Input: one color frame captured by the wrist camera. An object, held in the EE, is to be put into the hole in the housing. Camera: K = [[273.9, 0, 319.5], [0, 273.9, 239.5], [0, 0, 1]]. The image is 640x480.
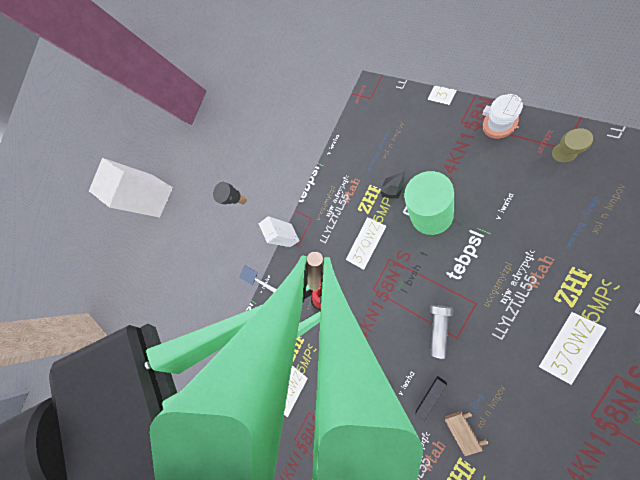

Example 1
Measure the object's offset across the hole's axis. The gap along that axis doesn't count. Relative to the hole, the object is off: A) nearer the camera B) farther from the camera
A

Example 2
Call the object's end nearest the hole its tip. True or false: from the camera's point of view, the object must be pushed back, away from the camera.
True

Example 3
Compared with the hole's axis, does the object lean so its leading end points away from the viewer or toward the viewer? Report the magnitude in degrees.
0°
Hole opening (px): [322, 293]
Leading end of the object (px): [314, 284]
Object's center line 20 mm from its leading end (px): [314, 273]
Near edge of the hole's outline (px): [322, 298]
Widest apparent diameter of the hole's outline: 11 px
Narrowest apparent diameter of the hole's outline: 11 px
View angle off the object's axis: 18°
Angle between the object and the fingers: 42°
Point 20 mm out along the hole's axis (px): [323, 284]
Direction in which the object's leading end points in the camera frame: [-0.02, 0.46, 0.89]
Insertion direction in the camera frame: [-0.03, 0.47, 0.88]

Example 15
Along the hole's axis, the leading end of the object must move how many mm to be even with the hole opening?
Unclear from this far: probably 25 to 47 mm. A closer look would help.
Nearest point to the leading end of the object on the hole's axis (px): [324, 279]
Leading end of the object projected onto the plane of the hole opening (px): [314, 298]
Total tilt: 0°
